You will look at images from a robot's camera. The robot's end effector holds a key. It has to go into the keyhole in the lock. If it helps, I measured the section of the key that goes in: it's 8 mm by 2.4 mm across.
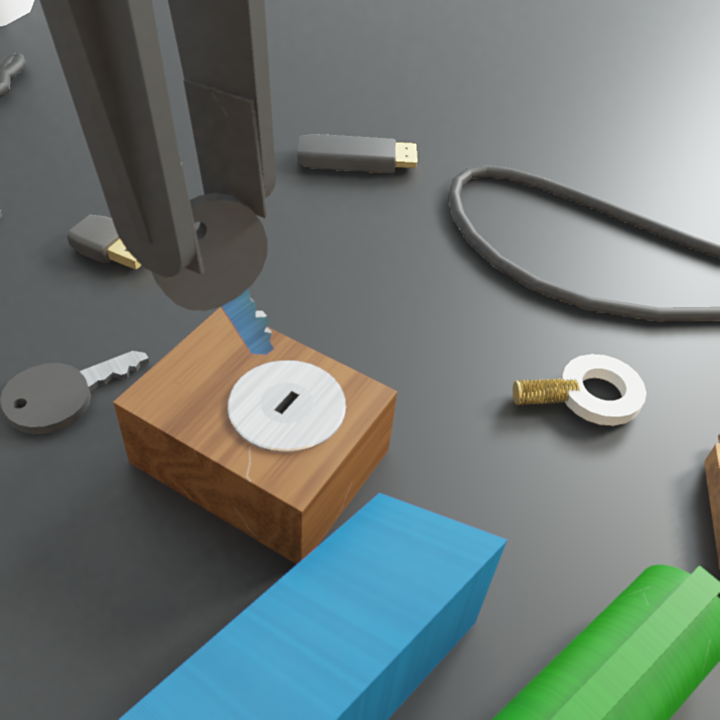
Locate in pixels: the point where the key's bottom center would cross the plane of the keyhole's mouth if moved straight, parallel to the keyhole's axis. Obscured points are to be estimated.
(270, 411)

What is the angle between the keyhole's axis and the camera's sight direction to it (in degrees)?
40.0

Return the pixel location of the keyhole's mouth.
(286, 402)

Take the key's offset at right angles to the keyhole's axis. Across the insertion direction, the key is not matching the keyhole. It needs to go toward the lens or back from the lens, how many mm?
Back from the lens, 3.0 mm.

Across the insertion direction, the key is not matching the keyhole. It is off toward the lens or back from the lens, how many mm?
Toward the lens, 3.0 mm.

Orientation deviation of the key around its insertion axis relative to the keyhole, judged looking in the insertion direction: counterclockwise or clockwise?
clockwise

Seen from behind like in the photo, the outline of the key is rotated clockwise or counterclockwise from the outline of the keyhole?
clockwise

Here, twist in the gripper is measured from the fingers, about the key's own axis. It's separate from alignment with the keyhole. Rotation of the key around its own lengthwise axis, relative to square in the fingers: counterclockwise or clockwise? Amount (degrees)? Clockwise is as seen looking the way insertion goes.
25.4° clockwise

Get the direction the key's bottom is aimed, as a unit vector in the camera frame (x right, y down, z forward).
[0.29, 0.61, 0.74]

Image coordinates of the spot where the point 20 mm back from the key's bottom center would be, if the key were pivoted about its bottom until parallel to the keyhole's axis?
(265, 286)

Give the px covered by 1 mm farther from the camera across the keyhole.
2.9

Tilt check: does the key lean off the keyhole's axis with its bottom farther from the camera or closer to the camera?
farther

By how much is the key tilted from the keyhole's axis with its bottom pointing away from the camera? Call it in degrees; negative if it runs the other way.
2.1

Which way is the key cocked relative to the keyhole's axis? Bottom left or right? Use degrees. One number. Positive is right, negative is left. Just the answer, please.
20.5

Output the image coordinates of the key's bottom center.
(267, 349)

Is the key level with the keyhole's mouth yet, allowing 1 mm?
no

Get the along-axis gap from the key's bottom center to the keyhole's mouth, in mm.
23.7
